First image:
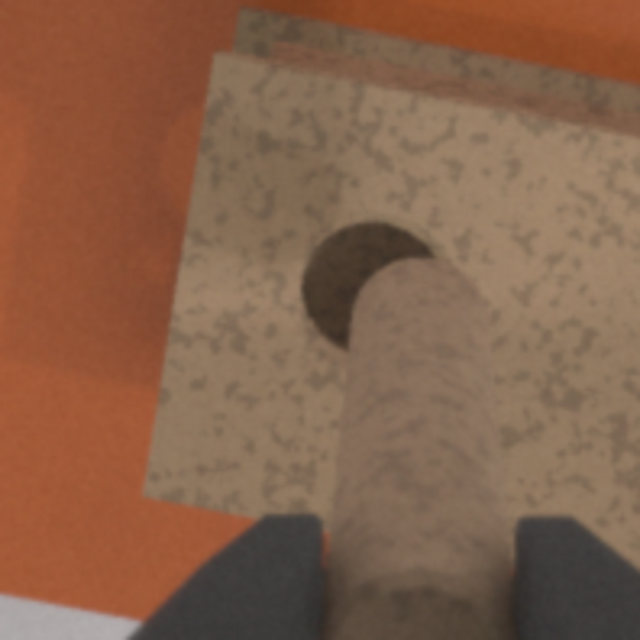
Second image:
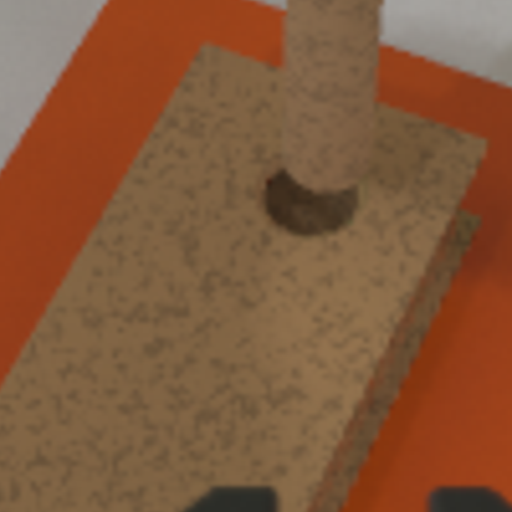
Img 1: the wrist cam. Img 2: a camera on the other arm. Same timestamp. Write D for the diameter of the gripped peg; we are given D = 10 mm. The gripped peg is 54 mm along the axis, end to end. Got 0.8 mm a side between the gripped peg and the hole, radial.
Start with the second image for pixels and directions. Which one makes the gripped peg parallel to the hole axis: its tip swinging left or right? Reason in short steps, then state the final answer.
Tip at (325, 158)
20 mm back along its center line: (331, 54)
If it were straight, that would be at (325, 48)
The difference has a component of 6.0 px right
At about 9.4 px/mm, that's 6.0 / 9.4 = 0.6 mm
Its back end leans asin(0.6 / 20) = 2° that way, so its tip points left
Final answer: Right
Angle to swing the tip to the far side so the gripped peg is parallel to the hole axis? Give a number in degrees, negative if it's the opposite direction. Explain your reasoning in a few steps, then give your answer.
Tip at (325, 158)
20 mm back along its center line: (331, 54)
If it were straight, that would be at (325, 48)
The difference has a component of 6.4 px to the near side
At about 7.41 px/mm, that's 6.4 / 7.41 = 0.9 mm
Its back end leans asin(0.9 / 20) = 3° that way, so its tip points to the far side
Final answer: -3
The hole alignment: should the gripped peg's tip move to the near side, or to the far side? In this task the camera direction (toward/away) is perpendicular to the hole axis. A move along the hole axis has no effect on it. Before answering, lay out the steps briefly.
The second image: tip at (325, 158), hole at (311, 191)
The first image: tip at (420, 321), hole at (372, 294)
Let g be the gap along the axis, d the offset away from the second image's camera, and s the offset to the right in the second image
s ≈ 1.7 mm
In the second image it looks 3.7 mm out along the axis: 0.57 g + 0.82 d = 3.7
In the first image it looks 3.8 mm across the axis (right is positive): -0.92 d - 0.39 s = 3.8
Solving: g = 13.5 mm, d = -4.9 mm
Final answer: Far side
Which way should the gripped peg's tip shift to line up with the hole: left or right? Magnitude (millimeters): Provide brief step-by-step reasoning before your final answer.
Tip at (325, 158), hole at (311, 191)
Gap along the axis ≈ 13.3 mm
Pushed straight in, it lands at (325, 224)
Its miss has a component of 14.3 px right
Scale that way ≈ 8.42 px/mm
Offset = 14.3 / 8.42 = 1.7 mm
Final answer: 1.7 mm left
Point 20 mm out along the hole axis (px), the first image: (355, 390)
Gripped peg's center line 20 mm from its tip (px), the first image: (419, 418)
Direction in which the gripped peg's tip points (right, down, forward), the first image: [0.02, -0.33, 0.94]
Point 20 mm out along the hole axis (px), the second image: (310, 88)
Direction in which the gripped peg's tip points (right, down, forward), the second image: [-0.02, 0.50, 0.87]
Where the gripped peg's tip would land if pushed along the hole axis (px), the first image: (426, 262)
